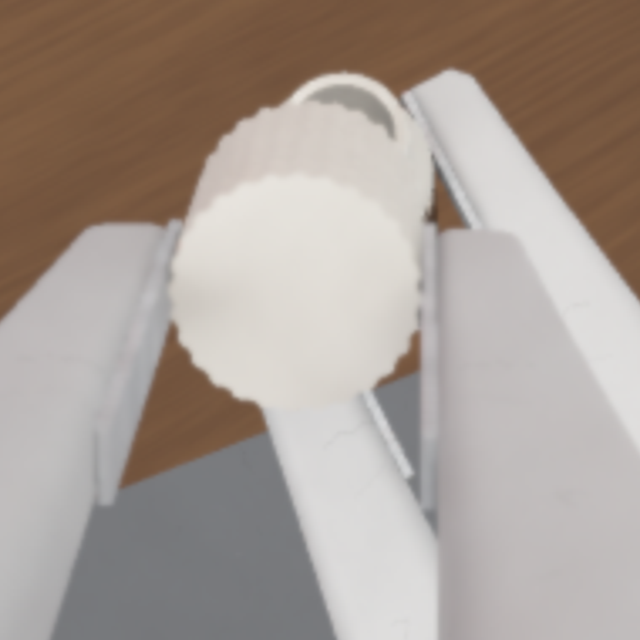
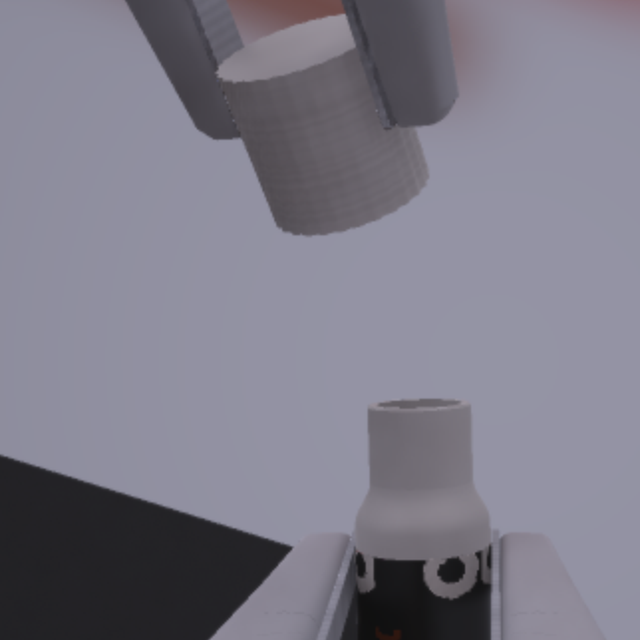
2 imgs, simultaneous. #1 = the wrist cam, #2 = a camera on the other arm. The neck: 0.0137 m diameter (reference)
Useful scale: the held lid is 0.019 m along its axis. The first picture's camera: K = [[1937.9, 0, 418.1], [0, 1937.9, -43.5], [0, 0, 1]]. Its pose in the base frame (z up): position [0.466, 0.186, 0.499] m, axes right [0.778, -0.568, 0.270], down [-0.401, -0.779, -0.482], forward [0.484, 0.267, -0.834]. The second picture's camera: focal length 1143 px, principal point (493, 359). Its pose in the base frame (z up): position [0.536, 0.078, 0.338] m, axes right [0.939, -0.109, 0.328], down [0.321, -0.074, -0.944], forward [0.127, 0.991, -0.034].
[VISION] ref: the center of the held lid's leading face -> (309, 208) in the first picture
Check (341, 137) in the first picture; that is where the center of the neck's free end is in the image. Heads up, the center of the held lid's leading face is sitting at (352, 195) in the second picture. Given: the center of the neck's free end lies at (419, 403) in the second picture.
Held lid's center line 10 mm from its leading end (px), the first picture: (302, 251)
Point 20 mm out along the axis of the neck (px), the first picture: (327, 87)
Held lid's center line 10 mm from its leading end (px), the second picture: (324, 118)
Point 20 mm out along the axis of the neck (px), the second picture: (415, 250)
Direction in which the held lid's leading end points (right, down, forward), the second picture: [0.25, 0.81, 0.52]
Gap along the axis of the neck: 26.5 mm
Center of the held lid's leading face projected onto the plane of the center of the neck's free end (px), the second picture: (359, 413)
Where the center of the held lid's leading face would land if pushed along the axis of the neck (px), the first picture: (330, 260)
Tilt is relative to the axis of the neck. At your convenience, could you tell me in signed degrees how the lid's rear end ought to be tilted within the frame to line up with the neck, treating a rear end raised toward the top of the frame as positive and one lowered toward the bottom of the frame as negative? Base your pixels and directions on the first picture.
+31.4°
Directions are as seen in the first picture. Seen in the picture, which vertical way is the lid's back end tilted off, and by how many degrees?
Down, 31.4°
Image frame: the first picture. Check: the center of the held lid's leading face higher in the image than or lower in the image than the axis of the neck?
Lower
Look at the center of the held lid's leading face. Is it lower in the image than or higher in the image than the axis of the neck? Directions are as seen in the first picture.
Lower
